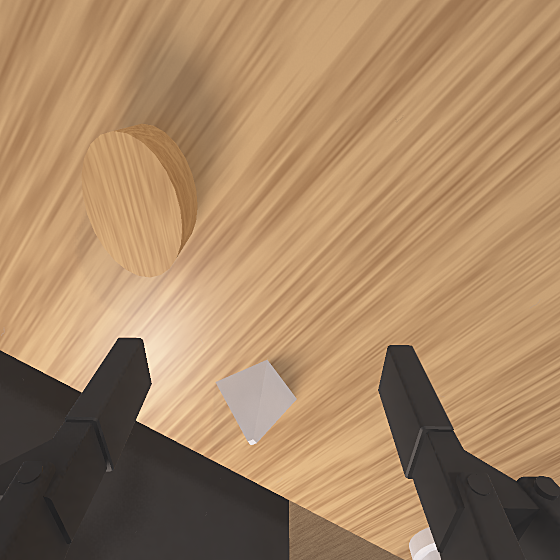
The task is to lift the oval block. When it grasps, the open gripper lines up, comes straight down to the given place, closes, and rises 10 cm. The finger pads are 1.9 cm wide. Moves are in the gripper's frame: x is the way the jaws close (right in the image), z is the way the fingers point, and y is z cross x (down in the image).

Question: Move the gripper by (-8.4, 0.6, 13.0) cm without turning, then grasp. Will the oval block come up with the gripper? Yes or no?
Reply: Yes

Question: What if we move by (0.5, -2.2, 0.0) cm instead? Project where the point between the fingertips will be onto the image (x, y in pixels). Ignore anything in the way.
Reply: (280, 314)

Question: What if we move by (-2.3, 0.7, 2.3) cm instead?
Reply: (213, 338)

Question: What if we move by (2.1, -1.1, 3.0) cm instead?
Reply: (319, 297)

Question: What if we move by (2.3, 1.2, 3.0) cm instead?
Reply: (318, 341)

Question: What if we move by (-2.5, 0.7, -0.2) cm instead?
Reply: (196, 380)

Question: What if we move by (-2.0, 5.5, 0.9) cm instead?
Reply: (221, 443)

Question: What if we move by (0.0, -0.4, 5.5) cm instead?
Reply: (270, 282)

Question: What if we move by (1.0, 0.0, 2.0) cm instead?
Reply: (292, 331)
